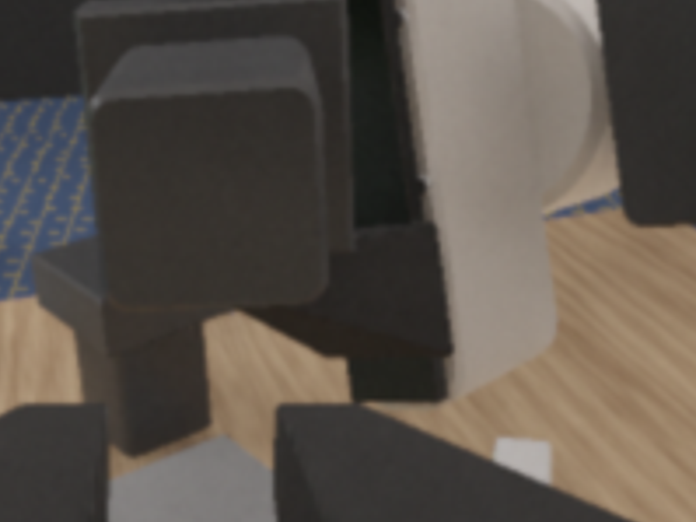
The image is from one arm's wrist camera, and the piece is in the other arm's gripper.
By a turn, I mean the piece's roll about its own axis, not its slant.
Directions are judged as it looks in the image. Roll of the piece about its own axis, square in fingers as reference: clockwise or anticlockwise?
Clockwise
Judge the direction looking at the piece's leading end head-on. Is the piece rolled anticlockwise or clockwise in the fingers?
Clockwise
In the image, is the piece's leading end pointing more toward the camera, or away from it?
Toward
